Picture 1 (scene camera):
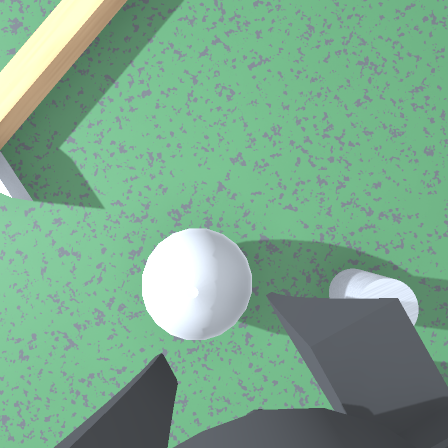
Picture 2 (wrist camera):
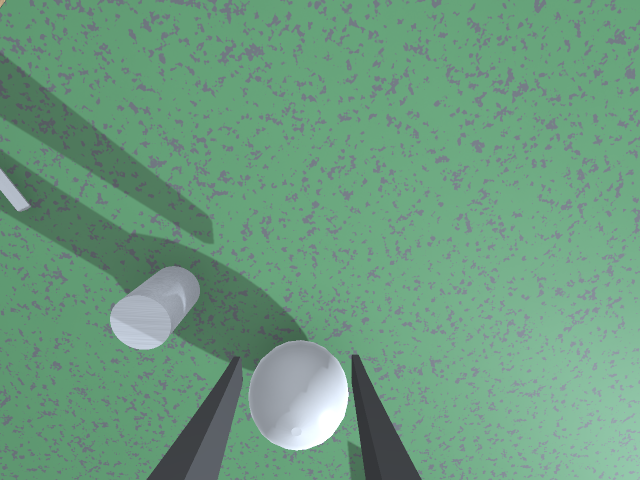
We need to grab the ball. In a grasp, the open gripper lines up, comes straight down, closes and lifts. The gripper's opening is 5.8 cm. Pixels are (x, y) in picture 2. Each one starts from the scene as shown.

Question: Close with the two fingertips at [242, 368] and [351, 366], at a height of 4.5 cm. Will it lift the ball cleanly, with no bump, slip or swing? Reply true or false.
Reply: false

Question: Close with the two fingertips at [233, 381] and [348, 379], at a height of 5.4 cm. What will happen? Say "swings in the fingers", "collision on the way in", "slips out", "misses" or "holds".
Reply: misses

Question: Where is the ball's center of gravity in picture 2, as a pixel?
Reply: [298, 391]
